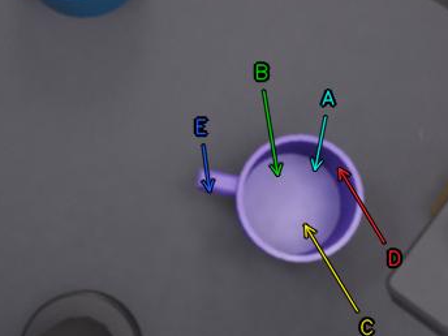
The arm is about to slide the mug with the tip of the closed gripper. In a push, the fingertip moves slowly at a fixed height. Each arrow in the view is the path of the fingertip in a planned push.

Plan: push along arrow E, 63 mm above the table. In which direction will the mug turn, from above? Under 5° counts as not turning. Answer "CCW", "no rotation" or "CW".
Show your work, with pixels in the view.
The push goes from (203, 145) to (209, 190).
In the view, it goes mostly down.
The center of mass is at (285, 199). Projected to the push's height, it's at (289, 197).
The push's line passes left of the center of mass.
Pushing down, left of the center of mass, turns it counterclockwise.
Answer: CCW
